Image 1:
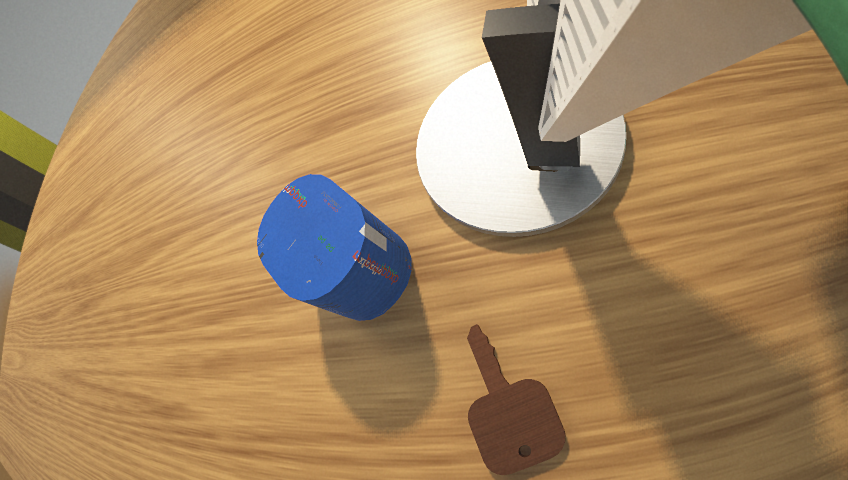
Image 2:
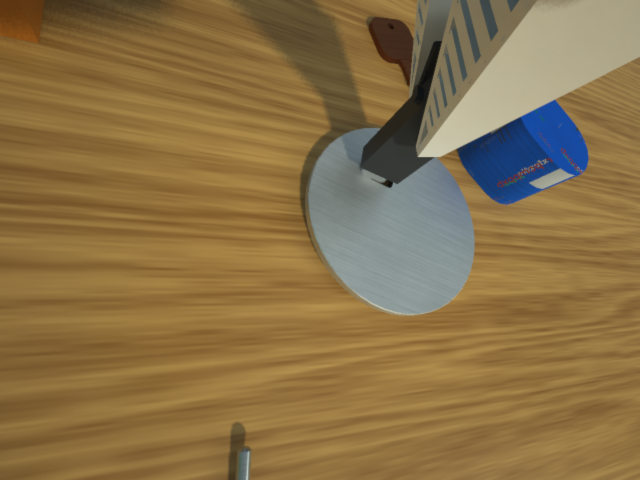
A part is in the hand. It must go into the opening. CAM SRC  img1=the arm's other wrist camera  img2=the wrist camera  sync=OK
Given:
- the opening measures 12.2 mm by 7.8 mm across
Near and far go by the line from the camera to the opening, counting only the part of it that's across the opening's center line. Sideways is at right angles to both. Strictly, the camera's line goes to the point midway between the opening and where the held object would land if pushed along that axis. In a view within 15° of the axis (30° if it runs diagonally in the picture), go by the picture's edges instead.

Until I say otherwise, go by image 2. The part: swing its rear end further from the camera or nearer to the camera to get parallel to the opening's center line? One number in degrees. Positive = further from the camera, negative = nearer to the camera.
0.0
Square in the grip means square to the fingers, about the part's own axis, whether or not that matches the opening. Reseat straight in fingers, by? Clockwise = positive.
-12.5°
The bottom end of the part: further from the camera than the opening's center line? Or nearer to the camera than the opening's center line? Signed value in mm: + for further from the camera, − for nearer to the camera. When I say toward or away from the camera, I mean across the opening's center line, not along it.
-2
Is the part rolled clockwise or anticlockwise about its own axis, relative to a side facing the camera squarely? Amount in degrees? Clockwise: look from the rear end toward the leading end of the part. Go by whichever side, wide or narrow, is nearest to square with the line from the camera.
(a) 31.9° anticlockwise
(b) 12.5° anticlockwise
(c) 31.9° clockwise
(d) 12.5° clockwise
a
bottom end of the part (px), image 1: [556, 161]
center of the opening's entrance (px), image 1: [544, 161]
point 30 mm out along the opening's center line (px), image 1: [530, 110]
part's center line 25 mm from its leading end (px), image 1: [547, 119]
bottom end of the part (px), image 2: [373, 172]
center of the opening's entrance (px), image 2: [381, 176]
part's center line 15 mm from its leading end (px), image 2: [394, 153]
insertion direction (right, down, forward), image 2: [-0.39, 0.29, 0.87]
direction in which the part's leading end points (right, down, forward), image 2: [-0.39, 0.29, 0.87]
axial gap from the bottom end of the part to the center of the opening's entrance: 0 mm
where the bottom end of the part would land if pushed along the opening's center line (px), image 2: [373, 172]
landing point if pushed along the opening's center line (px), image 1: [556, 161]
